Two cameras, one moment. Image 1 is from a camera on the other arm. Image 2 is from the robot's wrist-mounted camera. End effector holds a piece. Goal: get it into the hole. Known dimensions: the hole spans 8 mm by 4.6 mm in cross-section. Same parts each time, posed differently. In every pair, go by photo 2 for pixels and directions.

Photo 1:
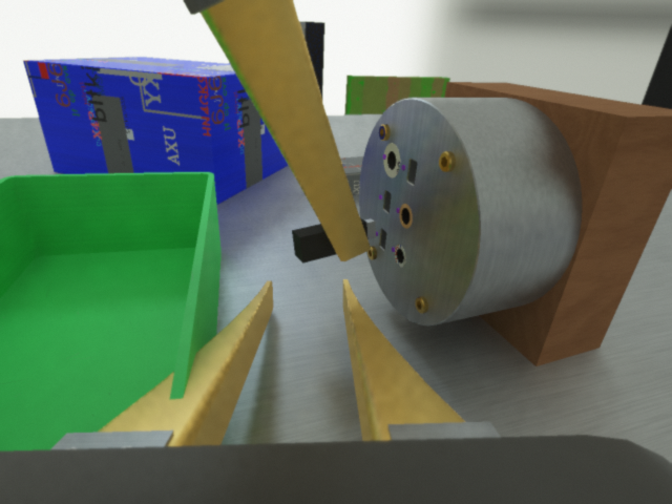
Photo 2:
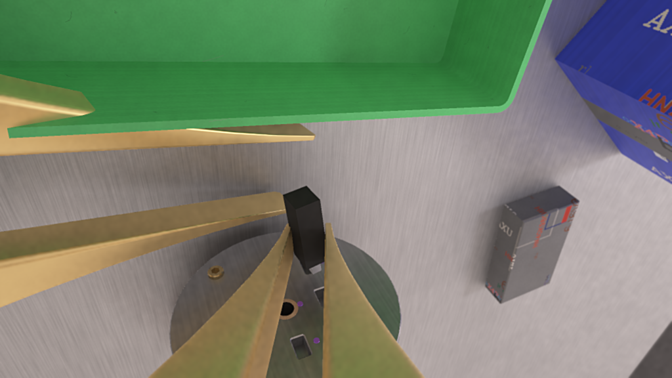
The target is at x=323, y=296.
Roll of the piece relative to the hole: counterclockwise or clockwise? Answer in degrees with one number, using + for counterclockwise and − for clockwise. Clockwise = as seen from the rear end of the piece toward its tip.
7
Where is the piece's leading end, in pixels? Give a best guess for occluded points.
x=313, y=267

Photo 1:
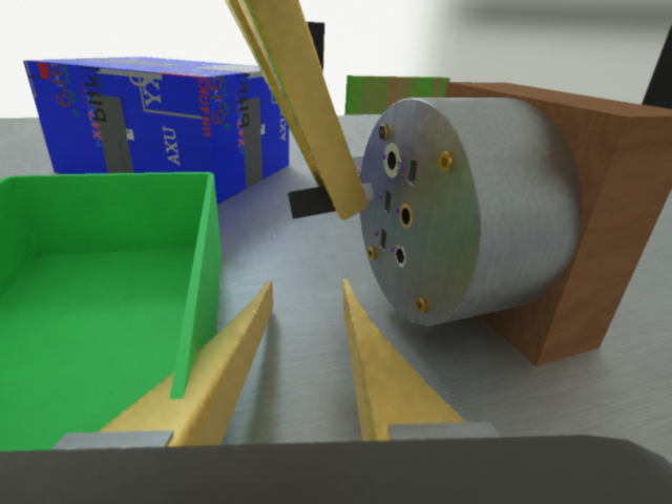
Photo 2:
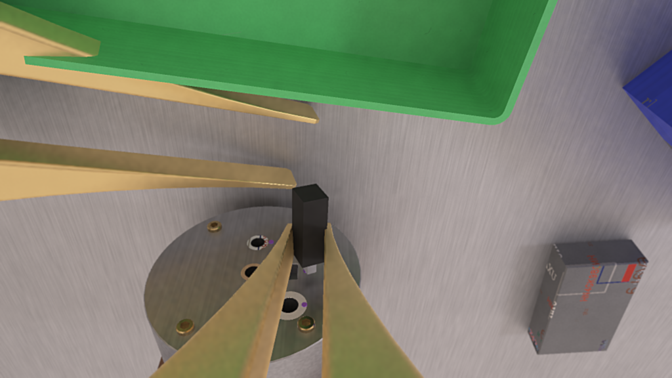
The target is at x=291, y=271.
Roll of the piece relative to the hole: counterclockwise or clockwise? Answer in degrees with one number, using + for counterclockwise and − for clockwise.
25
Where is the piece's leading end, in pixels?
x=308, y=268
